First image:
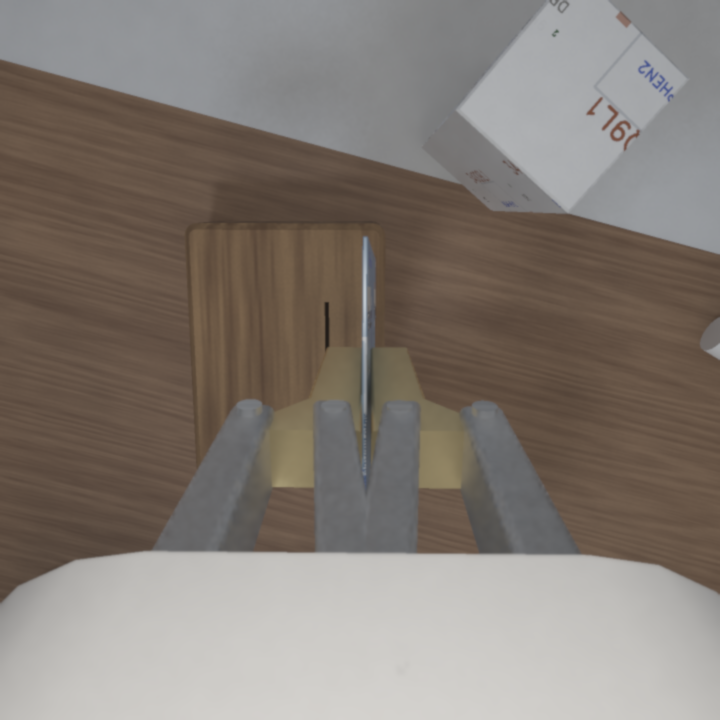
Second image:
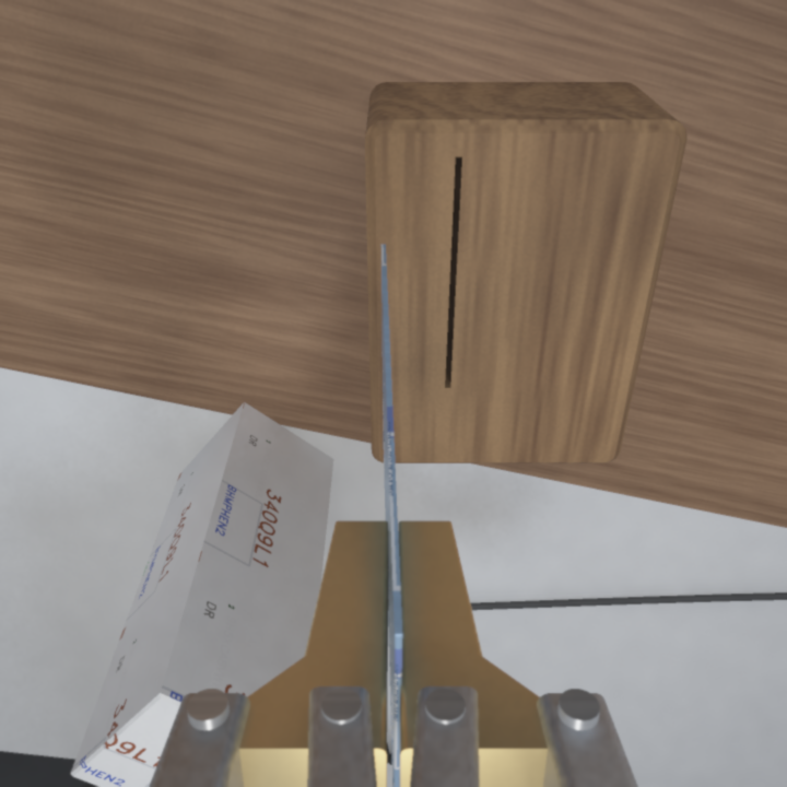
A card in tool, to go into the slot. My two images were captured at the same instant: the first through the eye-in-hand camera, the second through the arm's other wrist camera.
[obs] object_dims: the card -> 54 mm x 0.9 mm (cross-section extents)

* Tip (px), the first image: (373, 346)
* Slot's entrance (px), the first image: (327, 385)
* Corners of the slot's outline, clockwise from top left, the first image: (324, 304), (329, 304), (330, 461), (325, 461)
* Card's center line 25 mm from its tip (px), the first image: (371, 353)
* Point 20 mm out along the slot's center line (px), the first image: (323, 402)
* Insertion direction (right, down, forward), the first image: [0.01, -0.22, 0.98]
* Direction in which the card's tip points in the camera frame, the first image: [0.04, -0.09, 0.99]
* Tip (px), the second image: (384, 351)
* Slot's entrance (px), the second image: (452, 283)
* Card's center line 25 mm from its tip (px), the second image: (386, 430)
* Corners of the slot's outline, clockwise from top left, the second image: (455, 161), (462, 161), (451, 384), (444, 384)
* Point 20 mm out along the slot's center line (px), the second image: (459, 328)
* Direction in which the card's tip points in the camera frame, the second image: [-0.03, -0.66, 0.75]
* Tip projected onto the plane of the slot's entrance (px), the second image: (384, 339)
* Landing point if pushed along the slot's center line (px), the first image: (373, 343)
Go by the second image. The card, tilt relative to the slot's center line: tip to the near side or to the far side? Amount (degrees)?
7° to the near side
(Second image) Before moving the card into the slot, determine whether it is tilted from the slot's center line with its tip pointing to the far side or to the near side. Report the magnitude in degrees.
7° to the near side
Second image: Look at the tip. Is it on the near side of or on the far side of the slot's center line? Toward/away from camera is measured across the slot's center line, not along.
Far side
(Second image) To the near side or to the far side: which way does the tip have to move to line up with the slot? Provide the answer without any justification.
Near side
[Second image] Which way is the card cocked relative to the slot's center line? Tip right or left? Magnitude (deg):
1° left
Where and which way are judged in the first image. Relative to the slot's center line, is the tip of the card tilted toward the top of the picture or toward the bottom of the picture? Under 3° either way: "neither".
Down
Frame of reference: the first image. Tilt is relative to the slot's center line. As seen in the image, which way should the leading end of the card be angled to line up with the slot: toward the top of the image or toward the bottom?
top
